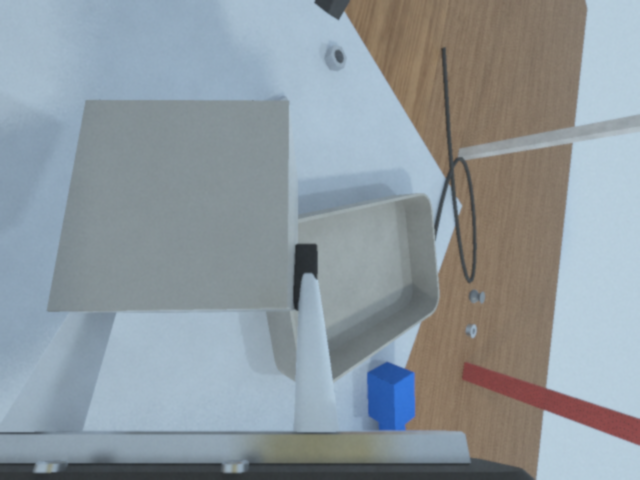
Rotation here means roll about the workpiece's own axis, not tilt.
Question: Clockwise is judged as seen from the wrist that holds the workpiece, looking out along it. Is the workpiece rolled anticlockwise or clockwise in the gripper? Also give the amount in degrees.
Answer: 1° clockwise
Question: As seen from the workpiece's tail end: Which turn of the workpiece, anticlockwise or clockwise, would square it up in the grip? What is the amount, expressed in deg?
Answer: 1° anticlockwise
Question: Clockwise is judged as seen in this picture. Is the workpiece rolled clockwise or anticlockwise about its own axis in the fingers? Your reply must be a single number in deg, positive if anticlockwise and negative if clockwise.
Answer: -1
